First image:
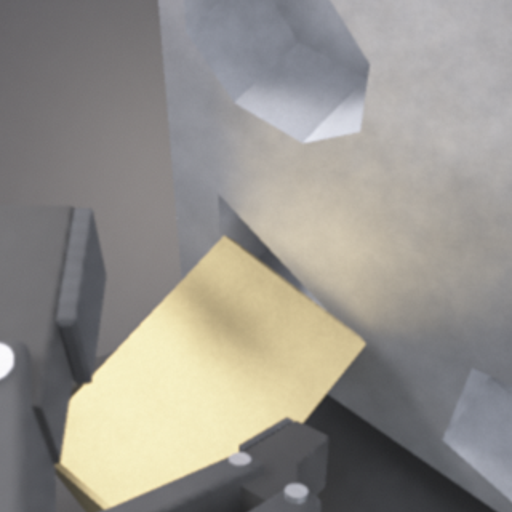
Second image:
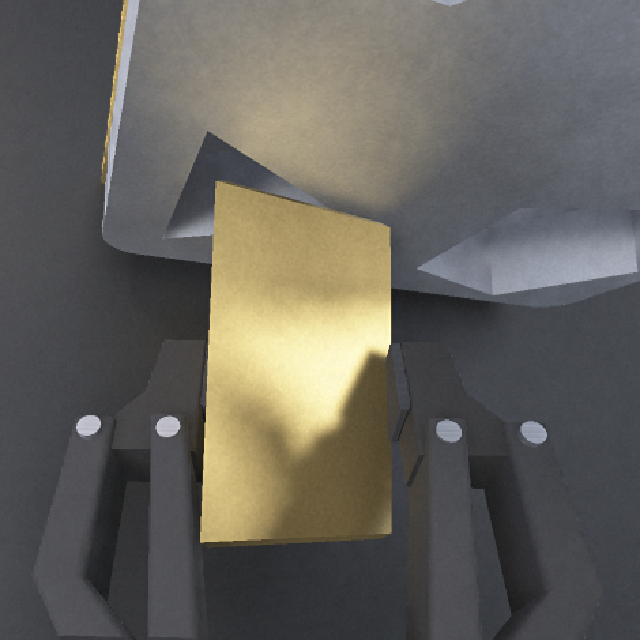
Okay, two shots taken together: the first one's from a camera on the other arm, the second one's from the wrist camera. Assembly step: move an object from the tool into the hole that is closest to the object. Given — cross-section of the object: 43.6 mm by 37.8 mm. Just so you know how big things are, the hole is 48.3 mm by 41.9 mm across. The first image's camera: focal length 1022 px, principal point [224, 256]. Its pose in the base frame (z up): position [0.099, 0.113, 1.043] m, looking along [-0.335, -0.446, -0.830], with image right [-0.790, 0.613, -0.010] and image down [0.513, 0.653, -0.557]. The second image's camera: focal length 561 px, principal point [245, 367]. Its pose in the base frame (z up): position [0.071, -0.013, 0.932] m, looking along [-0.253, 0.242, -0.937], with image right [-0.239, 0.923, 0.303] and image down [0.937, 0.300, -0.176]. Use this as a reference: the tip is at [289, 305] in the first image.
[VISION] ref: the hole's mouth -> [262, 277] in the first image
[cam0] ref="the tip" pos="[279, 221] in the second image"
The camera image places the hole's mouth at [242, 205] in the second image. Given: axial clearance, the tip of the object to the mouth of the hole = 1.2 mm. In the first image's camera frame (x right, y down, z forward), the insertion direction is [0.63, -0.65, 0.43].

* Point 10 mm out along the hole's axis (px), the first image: [237, 303]
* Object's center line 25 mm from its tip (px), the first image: [227, 376]
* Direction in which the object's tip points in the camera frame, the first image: [0.63, -0.68, 0.39]
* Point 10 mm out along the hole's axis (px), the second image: [241, 247]
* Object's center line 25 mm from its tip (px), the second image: [277, 327]
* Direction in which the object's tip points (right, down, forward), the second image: [0.03, -0.99, 0.14]
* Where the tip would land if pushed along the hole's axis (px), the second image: [279, 216]
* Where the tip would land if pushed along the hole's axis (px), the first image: [292, 302]
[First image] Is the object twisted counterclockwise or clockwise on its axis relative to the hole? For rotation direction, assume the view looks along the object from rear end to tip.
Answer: Counterclockwise
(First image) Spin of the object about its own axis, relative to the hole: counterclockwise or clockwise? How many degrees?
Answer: 20 degrees counterclockwise
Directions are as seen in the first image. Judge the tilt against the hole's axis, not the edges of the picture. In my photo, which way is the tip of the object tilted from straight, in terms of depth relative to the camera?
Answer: Toward the camera
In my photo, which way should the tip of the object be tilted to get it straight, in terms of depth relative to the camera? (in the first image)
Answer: Away from the camera
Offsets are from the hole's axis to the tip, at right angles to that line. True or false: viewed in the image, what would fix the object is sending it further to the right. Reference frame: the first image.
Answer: False
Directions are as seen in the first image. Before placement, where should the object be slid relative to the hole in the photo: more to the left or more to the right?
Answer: It should be slid more to the left.
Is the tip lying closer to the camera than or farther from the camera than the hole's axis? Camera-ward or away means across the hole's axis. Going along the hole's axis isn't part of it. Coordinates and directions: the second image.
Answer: Farther
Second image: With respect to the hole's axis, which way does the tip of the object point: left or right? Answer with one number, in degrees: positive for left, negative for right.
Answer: -1
